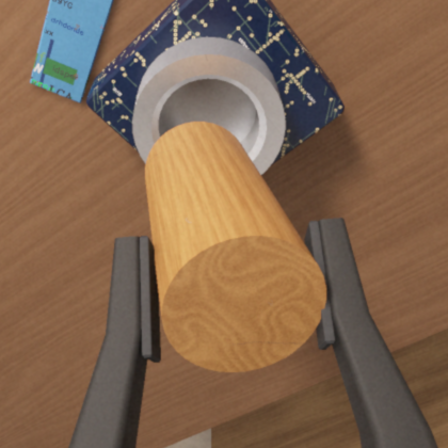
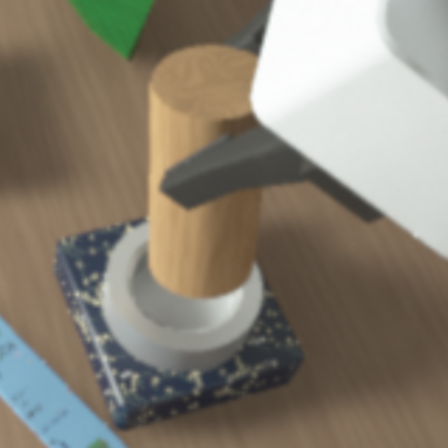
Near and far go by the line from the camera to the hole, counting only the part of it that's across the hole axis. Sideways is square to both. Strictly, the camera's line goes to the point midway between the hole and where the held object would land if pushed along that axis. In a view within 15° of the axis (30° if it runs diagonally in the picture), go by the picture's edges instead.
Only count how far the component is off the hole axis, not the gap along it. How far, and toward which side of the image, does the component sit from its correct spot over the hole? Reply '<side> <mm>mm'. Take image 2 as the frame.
right 3mm
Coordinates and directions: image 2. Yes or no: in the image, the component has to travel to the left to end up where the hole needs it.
Yes
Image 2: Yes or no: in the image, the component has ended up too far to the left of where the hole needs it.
No
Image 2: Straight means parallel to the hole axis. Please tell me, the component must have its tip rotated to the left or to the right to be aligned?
To the left.
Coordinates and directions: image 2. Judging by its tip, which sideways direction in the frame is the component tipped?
Right
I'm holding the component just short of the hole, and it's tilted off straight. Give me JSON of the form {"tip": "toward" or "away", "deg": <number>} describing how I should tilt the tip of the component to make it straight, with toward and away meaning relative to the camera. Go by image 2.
{"tip": "away", "deg": 9}
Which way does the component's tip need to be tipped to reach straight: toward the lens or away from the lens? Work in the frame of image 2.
Away from the lens, by 9°.
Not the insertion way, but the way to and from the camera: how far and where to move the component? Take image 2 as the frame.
4 mm farther from the camera
